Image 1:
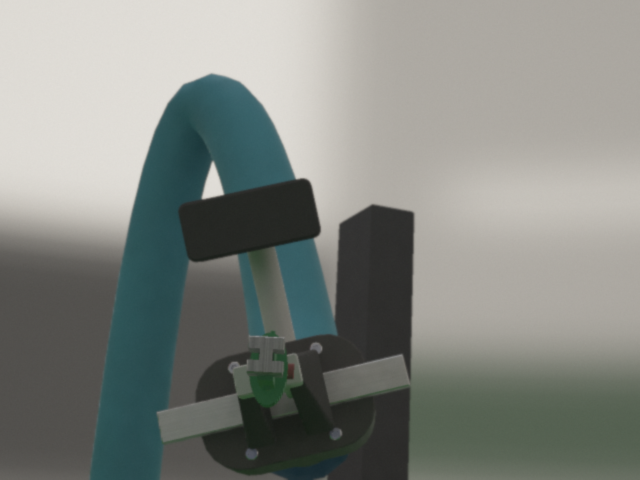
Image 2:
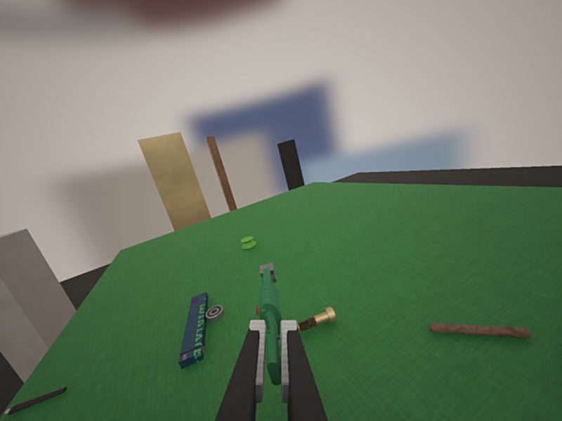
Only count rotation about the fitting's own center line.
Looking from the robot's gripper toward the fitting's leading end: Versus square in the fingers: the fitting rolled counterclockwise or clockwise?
counterclockwise

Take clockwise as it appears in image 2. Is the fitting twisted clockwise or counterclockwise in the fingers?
counterclockwise

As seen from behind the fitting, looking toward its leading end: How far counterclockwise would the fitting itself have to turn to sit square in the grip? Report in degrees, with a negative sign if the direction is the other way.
-16

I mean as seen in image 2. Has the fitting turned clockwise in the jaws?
no
